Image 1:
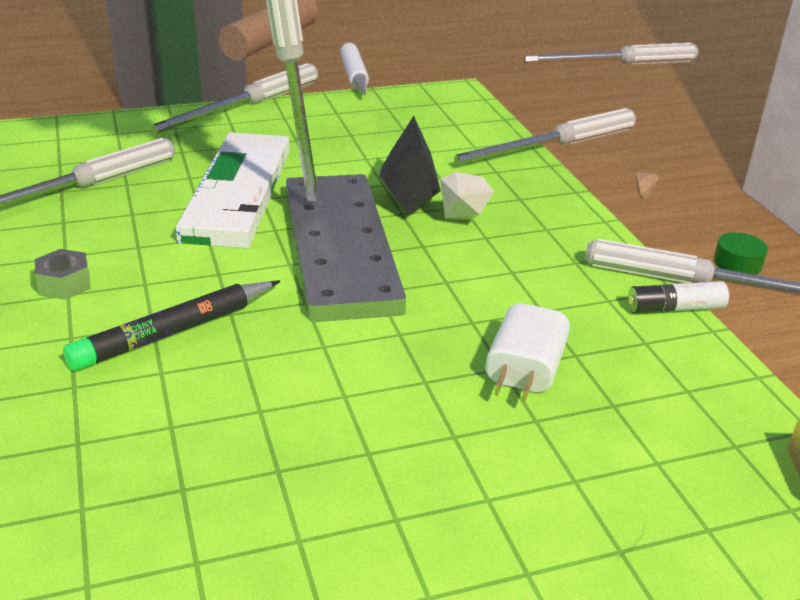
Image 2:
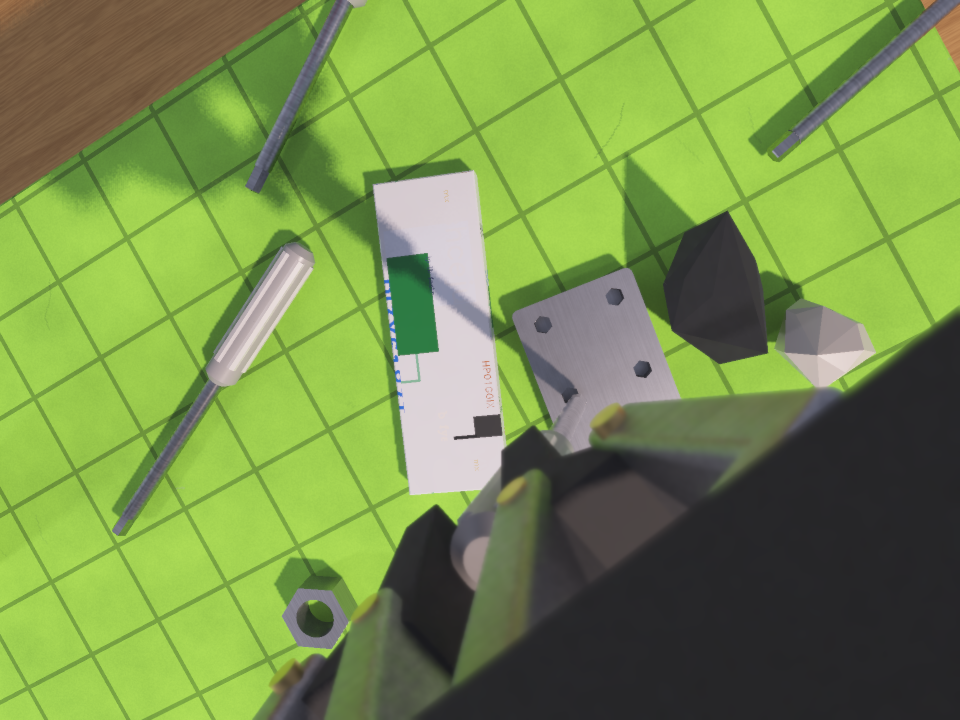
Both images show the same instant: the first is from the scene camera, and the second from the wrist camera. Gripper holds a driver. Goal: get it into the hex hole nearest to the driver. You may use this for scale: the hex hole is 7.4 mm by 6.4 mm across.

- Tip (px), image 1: [313, 199]
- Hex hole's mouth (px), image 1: [309, 207]
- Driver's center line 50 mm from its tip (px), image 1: [300, 119]
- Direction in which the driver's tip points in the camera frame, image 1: [0.09, 0.82, 0.56]
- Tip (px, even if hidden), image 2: [578, 401]
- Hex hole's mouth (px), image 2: [570, 395]
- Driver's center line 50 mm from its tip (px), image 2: [563, 427]
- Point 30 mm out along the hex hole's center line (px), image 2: [572, 407]
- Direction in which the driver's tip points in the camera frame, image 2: [0.24, -0.10, 0.97]
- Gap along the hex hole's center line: 6.5 mm
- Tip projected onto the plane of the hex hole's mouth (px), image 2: [578, 399]
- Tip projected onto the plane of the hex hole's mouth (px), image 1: [313, 209]
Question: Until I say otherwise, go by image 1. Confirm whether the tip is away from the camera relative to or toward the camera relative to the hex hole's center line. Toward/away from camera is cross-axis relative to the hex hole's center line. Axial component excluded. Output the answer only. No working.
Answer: Toward
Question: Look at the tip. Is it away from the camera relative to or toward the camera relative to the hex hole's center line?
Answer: Toward
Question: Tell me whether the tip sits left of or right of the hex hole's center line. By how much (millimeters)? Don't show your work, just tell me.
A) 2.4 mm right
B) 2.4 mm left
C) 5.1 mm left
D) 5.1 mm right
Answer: A
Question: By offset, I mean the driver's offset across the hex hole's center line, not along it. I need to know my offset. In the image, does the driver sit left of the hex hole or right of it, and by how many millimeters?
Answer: Right of it, 2.4 mm
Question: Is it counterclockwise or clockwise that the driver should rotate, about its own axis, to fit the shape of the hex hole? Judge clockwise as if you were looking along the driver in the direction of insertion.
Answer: Clockwise
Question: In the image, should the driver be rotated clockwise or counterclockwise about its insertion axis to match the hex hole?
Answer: clockwise
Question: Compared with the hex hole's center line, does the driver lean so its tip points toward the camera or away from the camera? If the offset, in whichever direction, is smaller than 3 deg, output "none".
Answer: none
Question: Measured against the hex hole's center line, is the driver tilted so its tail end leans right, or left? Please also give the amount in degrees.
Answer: Left, 7.1 deg
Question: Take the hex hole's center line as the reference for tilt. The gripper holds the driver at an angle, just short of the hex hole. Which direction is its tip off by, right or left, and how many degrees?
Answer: Right, 7.1 degrees
